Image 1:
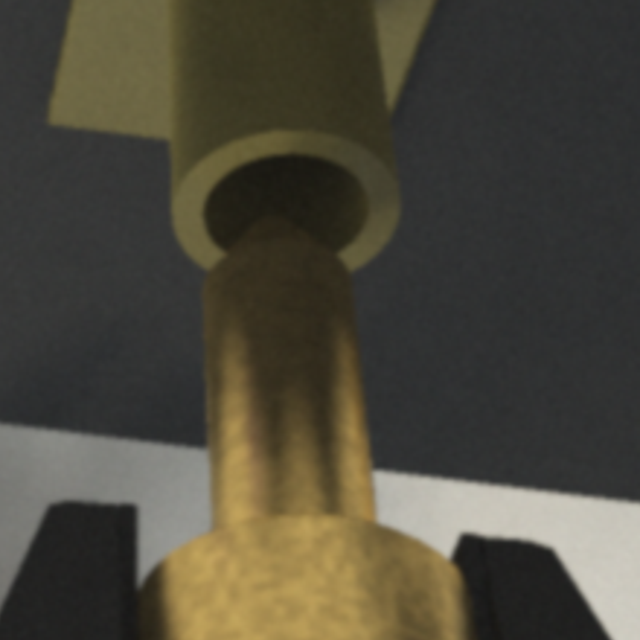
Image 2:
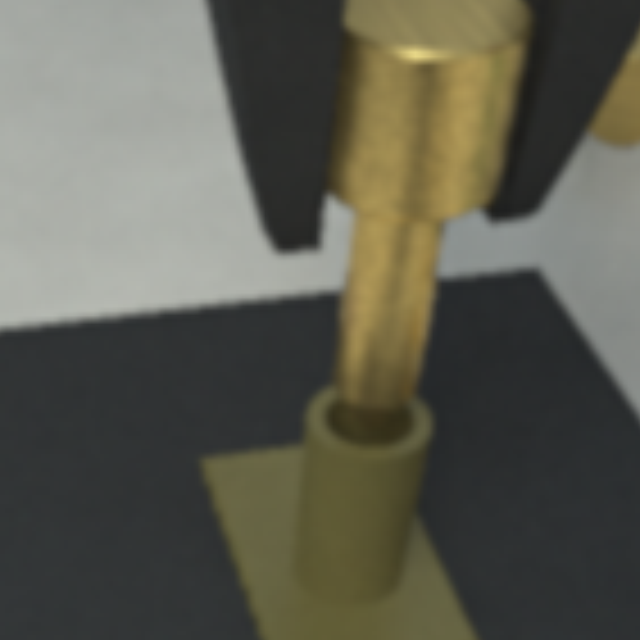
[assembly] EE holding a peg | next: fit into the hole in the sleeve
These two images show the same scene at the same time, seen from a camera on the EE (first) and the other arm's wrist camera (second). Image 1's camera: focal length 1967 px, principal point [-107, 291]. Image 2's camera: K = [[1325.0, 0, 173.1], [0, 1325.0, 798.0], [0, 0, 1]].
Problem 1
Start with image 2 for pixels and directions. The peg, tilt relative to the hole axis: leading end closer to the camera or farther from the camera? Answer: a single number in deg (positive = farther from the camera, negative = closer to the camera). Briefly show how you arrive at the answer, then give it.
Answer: If it were straight, the peg would be seen about 54° from end-on
It's seen about 54° from end-on
Its tail end leans 54 - 54 = 0°
Final answer: 0

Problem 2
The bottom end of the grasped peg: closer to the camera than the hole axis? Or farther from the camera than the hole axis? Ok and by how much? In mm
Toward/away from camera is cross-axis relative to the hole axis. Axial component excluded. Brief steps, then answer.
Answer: Image 2: leading end at [368, 425], hole at [369, 418]
Image 1: leading end at [272, 226], hole at [285, 212]
Let g be the gap along the axis, d the offset away from image 2's camera, and s the offset to the right in image 2
s ≈ 0.0 mm
In image 2 it looks -0.9 mm out along the axis: 0.81 g + 0.59 d = -0.9
In image 1 it looks 1.0 mm out along the axis: 0.71 g - 0.54 d + 0.45 s = 1.0
Solving: g = 0.1 mm, d = -1.7 mm
Final answer: 1.7 mm closer
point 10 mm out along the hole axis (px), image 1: [292, 306]
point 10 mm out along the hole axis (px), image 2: [378, 357]
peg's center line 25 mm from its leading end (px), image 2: [393, 260]
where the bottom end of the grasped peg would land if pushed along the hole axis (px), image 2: [368, 426]
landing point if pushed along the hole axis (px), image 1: [272, 225]

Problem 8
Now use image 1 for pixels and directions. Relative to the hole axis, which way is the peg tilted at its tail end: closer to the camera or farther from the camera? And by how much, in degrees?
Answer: 0°

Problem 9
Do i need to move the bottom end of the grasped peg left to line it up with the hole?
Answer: no
